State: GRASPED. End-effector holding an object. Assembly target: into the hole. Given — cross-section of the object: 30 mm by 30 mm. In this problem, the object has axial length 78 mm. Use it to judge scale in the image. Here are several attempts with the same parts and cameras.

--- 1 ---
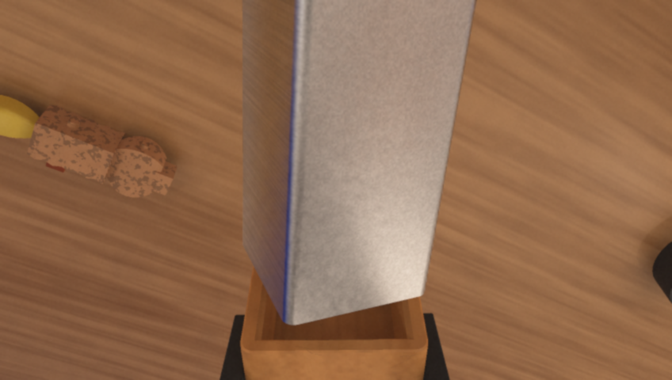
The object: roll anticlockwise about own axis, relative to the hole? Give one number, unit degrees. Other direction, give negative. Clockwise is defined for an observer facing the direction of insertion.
23

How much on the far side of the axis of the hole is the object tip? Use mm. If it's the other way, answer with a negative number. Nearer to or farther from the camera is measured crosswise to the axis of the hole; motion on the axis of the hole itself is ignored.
-5.7

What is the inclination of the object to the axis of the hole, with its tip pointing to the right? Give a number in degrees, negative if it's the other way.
-4

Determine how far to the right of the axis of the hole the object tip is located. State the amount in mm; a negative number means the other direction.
-0.8

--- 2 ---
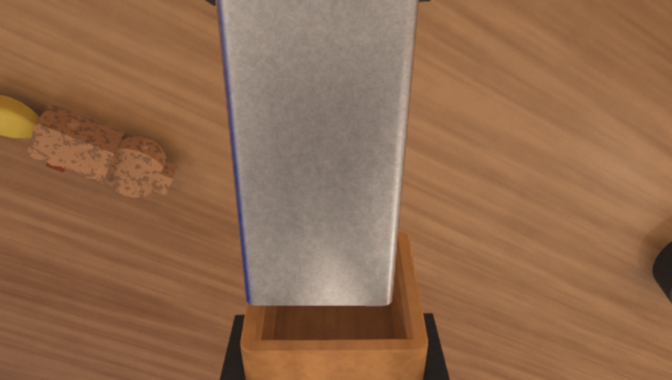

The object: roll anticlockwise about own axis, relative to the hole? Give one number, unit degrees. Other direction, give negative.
0

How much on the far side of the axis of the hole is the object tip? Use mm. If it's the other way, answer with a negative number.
1.3

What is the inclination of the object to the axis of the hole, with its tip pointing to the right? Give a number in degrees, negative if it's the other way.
-1

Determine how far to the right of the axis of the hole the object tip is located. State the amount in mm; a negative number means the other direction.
-3.0

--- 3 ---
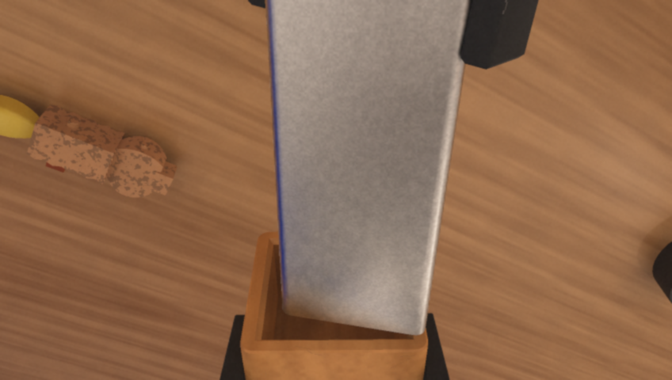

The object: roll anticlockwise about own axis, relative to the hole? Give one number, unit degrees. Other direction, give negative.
-12

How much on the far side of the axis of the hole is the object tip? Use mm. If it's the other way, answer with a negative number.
0.2

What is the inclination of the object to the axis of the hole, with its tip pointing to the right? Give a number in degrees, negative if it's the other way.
-1

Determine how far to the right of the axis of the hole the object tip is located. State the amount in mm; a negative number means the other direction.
6.4
